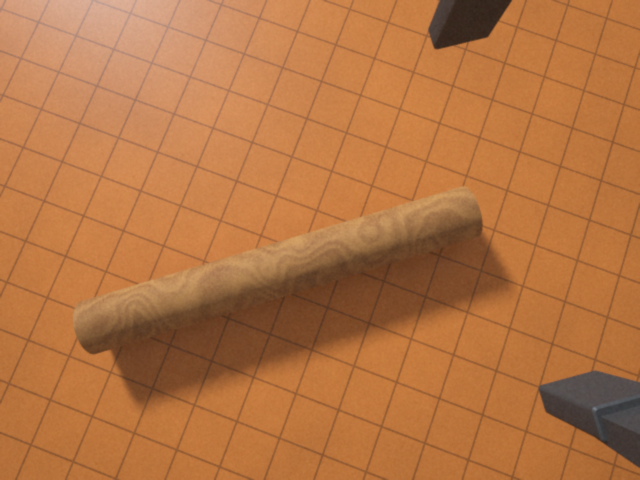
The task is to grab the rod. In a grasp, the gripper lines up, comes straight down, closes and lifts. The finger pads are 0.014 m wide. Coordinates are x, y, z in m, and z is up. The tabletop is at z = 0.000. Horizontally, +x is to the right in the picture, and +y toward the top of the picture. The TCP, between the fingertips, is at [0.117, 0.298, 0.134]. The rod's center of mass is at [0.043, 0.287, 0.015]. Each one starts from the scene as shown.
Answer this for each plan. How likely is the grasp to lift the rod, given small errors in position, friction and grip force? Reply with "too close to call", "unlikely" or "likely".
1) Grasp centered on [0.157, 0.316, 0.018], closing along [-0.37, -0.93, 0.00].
unlikely
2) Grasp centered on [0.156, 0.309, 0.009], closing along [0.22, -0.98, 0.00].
too close to call
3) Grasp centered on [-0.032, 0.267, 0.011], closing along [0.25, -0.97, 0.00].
likely
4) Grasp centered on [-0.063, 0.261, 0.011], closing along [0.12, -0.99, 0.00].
likely
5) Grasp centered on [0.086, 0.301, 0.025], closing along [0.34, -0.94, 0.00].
unlikely
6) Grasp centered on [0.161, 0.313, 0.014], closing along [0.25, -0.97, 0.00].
unlikely
